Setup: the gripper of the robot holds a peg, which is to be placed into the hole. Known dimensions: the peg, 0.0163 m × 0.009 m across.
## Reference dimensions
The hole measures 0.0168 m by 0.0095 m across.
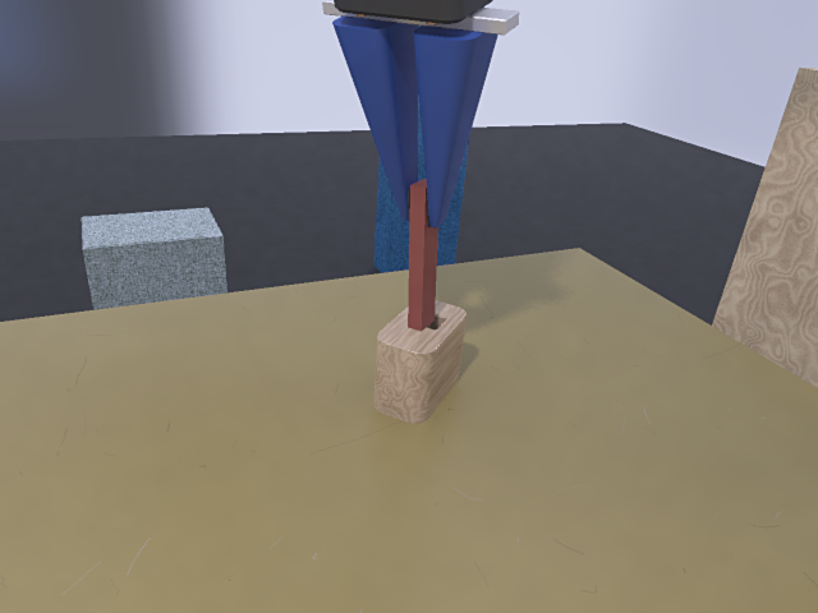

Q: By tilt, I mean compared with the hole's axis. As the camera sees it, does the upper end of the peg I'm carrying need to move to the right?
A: Yes
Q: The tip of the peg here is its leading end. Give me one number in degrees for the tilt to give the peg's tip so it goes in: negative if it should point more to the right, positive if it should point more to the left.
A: +3°
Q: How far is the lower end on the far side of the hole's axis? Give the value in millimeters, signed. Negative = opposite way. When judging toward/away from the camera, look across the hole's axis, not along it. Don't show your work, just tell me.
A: -5.3
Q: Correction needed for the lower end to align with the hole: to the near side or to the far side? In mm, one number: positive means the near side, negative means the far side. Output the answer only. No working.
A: -5.3
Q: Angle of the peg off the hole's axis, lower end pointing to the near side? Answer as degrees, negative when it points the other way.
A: +1
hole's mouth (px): (433, 321)
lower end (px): (421, 323)
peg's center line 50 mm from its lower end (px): (423, 243)
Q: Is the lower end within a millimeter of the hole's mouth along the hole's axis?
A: yes
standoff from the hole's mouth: 0.4 mm
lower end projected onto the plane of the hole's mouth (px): (421, 324)
